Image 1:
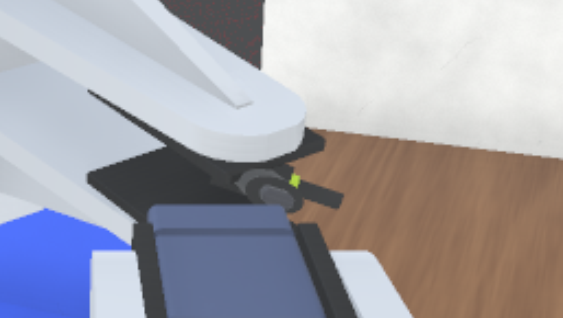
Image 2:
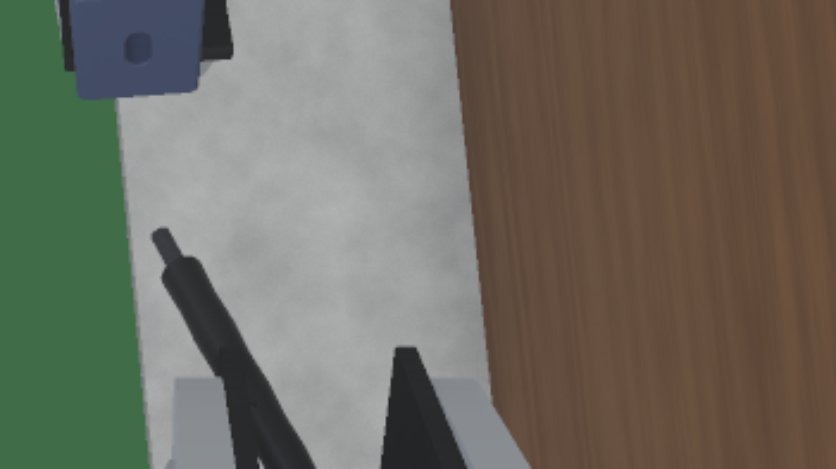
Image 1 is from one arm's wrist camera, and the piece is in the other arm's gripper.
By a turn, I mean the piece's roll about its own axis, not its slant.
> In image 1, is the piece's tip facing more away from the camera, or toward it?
toward

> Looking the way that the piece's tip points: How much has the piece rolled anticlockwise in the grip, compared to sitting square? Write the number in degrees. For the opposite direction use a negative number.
16
